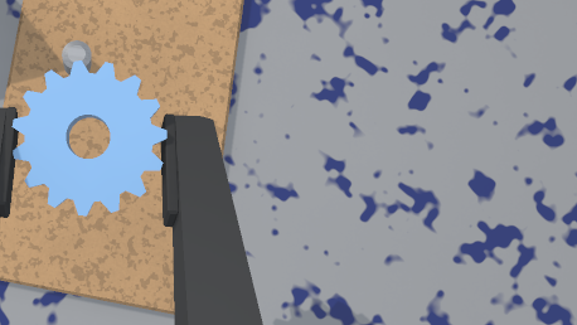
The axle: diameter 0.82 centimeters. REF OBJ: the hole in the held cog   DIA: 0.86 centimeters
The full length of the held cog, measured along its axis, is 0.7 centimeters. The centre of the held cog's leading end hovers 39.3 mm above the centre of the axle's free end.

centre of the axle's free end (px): (76, 53)
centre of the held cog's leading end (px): (89, 138)
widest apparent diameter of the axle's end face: 18 px
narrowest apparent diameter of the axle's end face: 17 px
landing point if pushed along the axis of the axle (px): (89, 148)
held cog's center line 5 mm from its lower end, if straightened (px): (90, 137)
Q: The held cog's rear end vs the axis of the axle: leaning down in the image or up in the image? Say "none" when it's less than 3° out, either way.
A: none
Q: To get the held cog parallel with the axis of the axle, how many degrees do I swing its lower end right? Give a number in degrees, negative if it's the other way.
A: -3
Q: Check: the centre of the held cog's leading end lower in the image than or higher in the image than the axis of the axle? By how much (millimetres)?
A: lower, 26 mm
